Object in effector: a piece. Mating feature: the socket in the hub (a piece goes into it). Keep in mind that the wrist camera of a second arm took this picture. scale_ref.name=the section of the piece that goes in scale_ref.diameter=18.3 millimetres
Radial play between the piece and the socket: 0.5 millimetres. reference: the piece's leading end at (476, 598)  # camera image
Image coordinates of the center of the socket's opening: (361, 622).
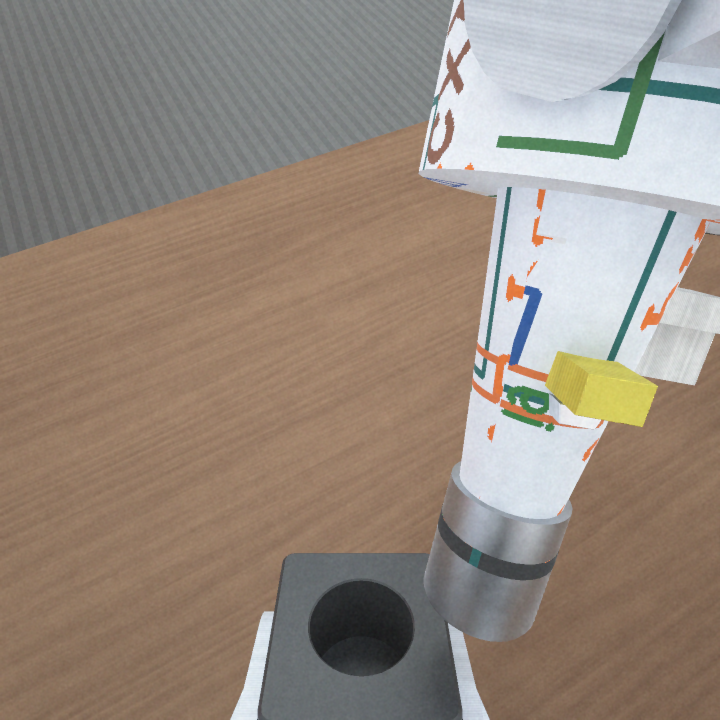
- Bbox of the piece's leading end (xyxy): [425, 562, 529, 641]
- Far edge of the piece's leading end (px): (472, 564)
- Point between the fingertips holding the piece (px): (621, 86)
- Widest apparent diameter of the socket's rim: 103 px
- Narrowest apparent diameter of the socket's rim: 94 px
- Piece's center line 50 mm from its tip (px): (566, 303)
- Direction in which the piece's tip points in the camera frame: [-0.18, 0.94, 0.28]
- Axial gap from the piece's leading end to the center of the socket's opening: 1.39 cm
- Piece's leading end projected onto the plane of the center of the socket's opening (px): (468, 651)
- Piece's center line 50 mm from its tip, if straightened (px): (519, 316)
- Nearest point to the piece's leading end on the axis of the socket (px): (361, 570)

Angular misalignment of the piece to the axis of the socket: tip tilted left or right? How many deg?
Left, 9 degrees

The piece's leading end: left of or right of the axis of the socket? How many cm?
Right, 1.97 cm

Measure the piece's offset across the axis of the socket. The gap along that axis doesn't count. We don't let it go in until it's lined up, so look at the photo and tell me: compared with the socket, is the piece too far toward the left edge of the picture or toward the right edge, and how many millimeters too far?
Toward the right edge, 19.7 mm

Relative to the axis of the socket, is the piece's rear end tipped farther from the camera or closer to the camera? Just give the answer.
Farther
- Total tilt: 15 degrees
